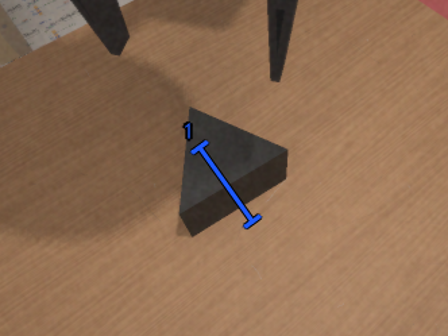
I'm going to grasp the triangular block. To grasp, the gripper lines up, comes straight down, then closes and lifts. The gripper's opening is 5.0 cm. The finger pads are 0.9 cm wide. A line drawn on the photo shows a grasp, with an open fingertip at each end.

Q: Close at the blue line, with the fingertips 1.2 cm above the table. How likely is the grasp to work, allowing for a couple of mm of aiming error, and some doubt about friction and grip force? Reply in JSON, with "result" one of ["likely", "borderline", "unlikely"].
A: {"result": "unlikely"}
